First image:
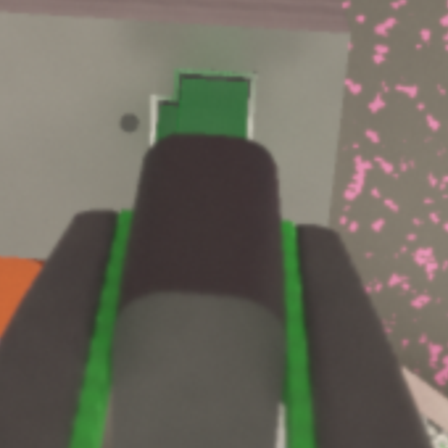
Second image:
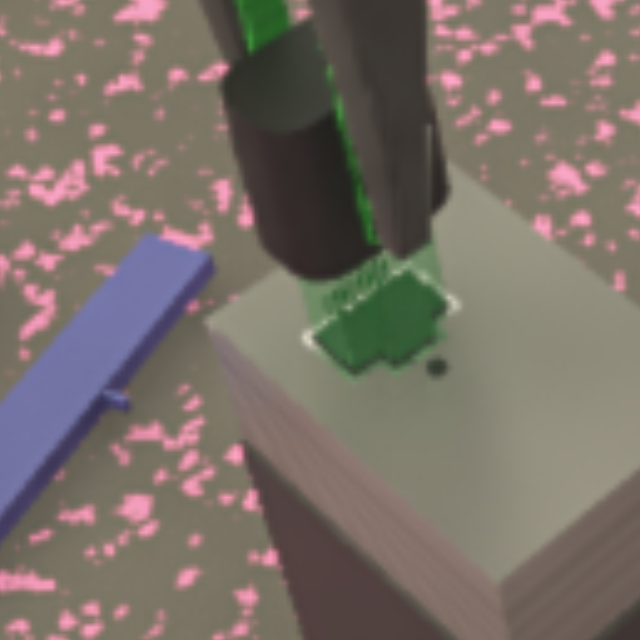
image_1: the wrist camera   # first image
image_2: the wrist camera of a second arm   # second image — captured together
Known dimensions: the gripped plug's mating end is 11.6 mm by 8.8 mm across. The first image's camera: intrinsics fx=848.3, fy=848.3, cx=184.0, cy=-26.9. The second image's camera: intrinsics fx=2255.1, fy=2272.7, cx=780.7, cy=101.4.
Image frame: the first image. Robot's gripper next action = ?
It's lined up and straight, so slide it straight in.
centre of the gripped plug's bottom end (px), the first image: [212, 128]
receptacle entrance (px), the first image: [212, 127]
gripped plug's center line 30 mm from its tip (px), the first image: [199, 346]
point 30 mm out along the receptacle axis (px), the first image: [199, 344]
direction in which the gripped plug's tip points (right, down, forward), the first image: [0.06, -0.35, 0.94]
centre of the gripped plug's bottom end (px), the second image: [381, 320]
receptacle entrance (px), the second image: [381, 321]
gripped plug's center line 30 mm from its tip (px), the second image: [328, 99]
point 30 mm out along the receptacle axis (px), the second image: [328, 100]
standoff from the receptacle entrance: 0 mm
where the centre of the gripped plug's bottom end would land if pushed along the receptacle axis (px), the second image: [381, 321]
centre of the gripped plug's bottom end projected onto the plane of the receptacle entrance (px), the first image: [212, 127]

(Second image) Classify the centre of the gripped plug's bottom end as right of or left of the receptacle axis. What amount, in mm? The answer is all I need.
0 mm
